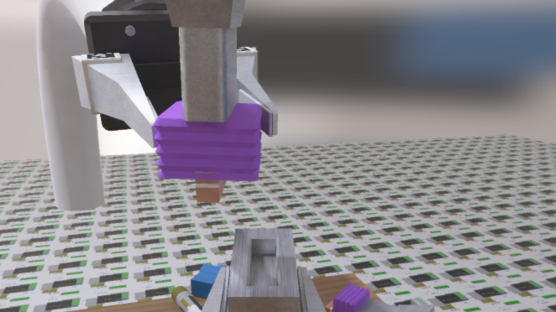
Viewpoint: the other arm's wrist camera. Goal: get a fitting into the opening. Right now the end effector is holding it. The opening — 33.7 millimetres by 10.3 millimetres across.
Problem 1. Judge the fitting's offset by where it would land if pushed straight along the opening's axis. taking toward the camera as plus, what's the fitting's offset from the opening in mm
+2 mm
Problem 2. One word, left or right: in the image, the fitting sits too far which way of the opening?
left
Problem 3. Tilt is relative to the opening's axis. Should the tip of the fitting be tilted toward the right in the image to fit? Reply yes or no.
yes
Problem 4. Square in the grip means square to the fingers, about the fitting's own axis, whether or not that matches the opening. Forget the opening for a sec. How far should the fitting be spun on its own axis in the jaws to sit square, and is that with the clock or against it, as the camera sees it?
21 degrees against the clock
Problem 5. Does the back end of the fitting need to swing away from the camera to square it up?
No
